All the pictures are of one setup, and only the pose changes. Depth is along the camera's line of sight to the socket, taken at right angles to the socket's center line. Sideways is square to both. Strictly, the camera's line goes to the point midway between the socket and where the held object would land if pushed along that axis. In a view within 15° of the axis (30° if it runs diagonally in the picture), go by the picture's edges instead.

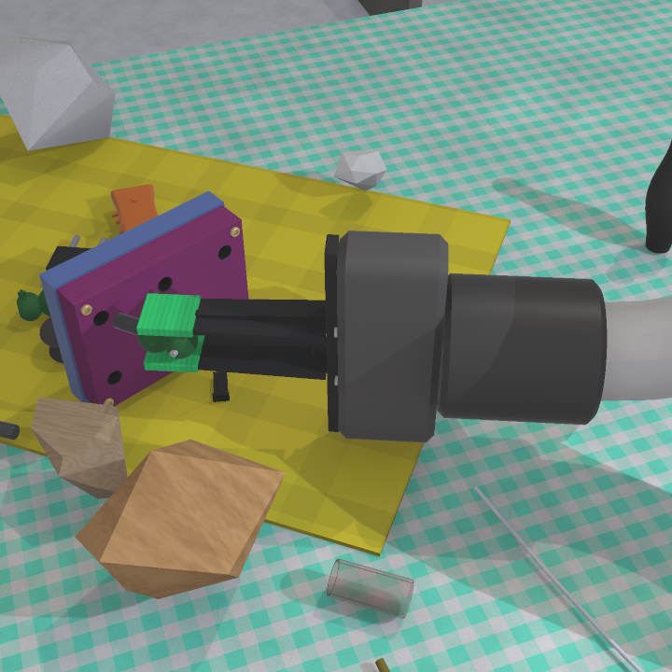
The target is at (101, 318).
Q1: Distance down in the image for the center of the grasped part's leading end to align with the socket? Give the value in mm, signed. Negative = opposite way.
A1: +5.0
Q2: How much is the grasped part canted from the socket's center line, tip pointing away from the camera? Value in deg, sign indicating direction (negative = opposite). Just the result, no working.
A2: -4

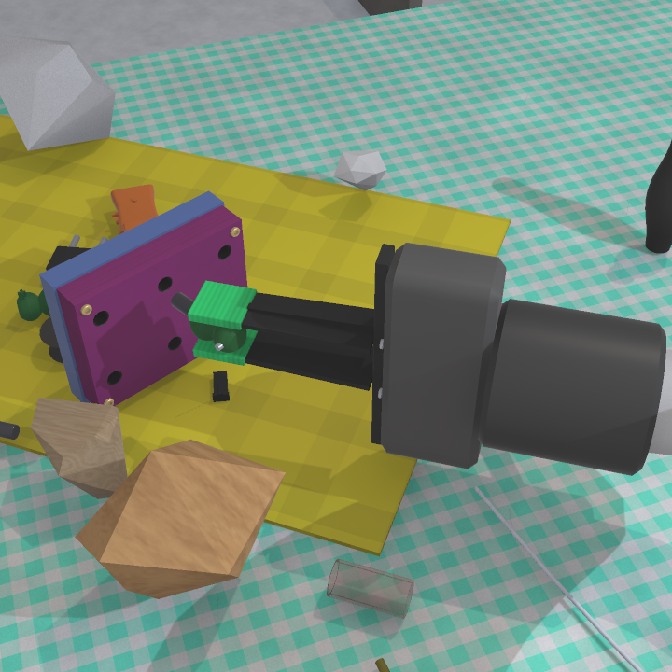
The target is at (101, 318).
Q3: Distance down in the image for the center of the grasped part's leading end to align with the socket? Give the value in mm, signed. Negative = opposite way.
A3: +33.6
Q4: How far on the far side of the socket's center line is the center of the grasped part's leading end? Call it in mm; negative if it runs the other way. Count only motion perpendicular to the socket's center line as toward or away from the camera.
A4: +7.6
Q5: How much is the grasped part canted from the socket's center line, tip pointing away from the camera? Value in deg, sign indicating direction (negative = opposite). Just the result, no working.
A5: -3

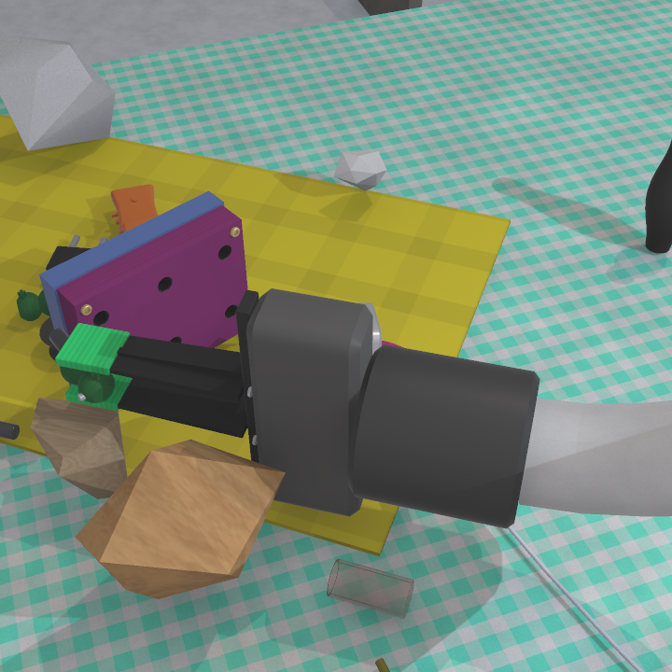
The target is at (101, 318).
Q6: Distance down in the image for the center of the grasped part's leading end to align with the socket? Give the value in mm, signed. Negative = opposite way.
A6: -21.5
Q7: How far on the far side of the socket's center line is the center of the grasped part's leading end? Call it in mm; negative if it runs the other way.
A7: -16.2
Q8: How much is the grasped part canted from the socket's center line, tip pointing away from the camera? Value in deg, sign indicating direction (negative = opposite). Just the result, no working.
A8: -5

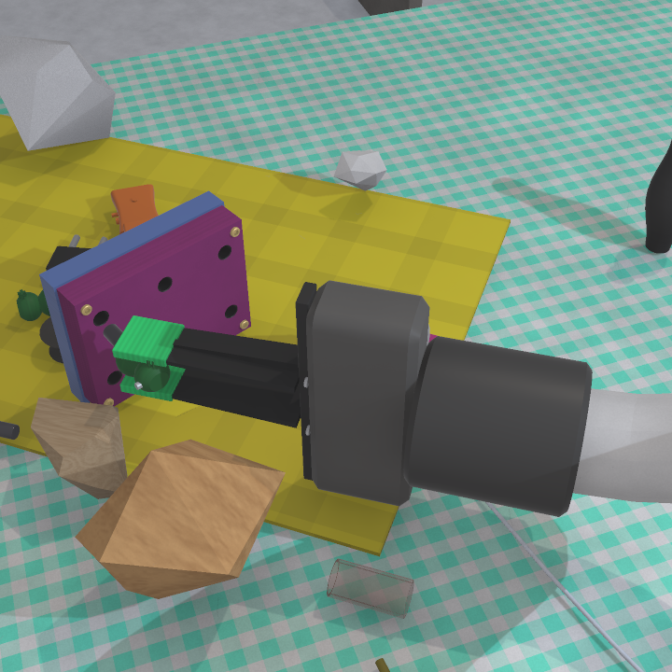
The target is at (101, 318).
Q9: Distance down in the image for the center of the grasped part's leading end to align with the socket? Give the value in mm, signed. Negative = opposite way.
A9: -1.4
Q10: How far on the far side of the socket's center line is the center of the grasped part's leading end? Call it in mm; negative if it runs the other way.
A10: -1.9
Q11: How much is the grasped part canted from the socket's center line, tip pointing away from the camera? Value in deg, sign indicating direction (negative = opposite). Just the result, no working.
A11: 0

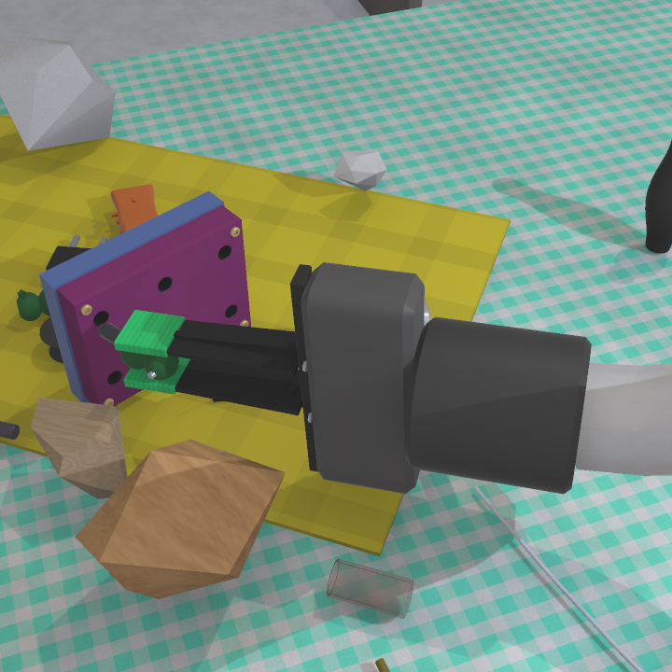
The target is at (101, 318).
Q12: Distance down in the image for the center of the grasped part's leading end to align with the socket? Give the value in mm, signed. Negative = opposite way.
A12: -2.7
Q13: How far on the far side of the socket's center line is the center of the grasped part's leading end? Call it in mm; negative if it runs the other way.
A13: -1.6
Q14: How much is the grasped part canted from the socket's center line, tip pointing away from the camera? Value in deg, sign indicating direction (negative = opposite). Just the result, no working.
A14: -5
